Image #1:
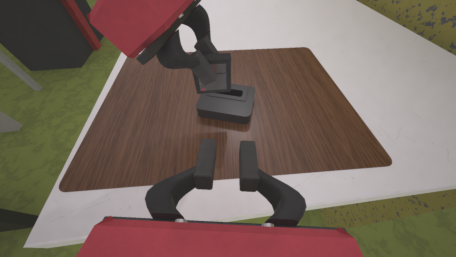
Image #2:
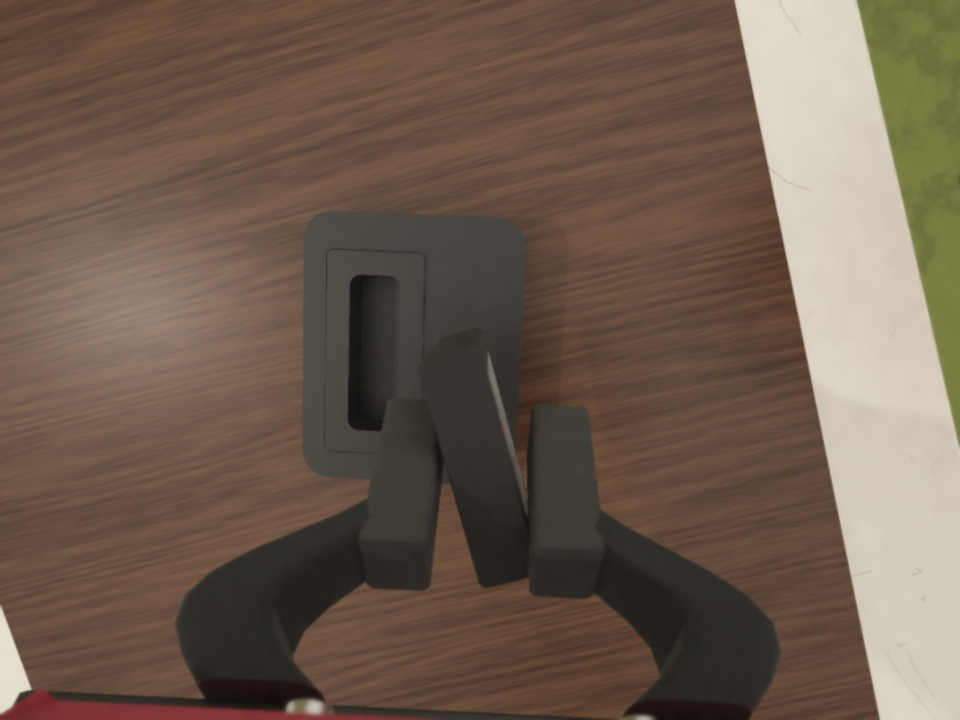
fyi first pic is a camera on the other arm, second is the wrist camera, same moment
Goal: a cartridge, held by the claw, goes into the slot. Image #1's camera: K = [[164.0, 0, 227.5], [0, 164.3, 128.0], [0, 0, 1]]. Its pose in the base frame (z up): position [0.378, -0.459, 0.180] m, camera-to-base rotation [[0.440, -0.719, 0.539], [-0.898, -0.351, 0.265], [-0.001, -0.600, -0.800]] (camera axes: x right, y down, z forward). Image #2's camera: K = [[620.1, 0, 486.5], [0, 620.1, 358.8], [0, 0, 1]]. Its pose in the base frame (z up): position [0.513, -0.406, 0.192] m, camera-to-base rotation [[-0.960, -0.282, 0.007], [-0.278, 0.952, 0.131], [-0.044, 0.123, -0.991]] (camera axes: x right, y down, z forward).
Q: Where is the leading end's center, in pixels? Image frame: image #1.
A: (213, 90)
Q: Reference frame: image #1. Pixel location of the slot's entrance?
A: (227, 91)
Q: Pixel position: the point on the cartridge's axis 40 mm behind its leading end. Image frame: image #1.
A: (210, 60)
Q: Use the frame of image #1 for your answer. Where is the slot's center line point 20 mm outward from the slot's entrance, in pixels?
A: (227, 80)
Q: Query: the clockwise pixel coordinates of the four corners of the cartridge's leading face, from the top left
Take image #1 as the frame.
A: (197, 88), (229, 86), (230, 91), (197, 94)
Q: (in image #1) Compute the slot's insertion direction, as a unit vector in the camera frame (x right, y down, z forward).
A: [0.00, 0.60, 0.80]
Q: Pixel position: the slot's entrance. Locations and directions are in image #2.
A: (373, 354)
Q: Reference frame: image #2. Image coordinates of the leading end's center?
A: (482, 415)
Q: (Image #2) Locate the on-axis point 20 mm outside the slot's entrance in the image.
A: (355, 363)
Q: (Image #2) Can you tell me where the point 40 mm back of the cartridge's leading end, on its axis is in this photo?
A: (480, 464)
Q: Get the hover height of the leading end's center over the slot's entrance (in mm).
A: 27.8 mm
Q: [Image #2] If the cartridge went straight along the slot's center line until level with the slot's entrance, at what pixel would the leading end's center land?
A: (487, 394)
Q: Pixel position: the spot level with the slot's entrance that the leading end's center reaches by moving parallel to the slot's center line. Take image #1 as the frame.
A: (215, 106)
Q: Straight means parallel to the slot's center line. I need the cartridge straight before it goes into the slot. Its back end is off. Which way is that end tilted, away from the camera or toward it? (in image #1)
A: Toward the camera.
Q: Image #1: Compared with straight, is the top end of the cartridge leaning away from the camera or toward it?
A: Toward
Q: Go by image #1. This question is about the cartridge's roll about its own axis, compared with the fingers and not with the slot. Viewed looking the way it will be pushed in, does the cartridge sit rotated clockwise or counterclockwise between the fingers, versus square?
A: counterclockwise
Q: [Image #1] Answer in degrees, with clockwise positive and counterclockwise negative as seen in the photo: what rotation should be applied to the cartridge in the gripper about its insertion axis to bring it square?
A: +18°
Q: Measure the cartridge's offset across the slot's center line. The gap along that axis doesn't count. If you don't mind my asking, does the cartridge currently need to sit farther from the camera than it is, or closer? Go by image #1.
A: farther
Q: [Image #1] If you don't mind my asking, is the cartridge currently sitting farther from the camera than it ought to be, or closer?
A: closer
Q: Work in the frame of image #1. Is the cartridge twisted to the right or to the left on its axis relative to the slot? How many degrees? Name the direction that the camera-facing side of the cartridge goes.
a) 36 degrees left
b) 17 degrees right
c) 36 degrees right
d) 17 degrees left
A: b
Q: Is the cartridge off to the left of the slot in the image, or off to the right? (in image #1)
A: It's off to the left.
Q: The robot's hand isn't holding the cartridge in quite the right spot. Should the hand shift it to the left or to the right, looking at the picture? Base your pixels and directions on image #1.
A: It should shift it to the right.
